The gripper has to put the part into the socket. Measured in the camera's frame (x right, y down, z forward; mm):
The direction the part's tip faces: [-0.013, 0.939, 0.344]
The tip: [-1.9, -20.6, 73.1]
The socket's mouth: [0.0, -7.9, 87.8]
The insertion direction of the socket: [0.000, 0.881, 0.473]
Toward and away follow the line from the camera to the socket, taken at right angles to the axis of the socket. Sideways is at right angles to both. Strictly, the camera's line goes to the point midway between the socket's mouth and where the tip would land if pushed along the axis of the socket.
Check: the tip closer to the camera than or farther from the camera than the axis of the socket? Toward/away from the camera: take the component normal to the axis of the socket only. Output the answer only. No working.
closer
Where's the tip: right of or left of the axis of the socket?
left
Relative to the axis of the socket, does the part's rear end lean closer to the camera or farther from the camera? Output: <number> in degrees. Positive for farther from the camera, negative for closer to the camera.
8.1
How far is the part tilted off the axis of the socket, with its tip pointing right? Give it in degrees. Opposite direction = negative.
-0.8
